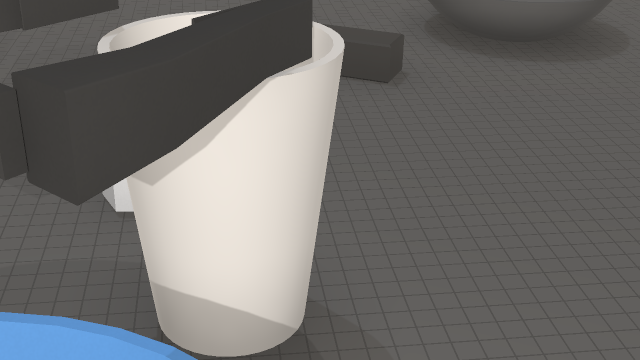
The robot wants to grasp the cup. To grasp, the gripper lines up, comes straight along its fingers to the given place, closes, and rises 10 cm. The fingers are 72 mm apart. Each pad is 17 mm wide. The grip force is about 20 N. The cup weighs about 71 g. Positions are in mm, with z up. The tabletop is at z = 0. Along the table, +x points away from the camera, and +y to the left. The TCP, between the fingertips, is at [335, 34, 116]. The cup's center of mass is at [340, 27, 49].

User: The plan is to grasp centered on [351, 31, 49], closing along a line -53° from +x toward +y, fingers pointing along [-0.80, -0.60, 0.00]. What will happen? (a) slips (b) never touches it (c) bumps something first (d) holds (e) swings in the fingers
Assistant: d
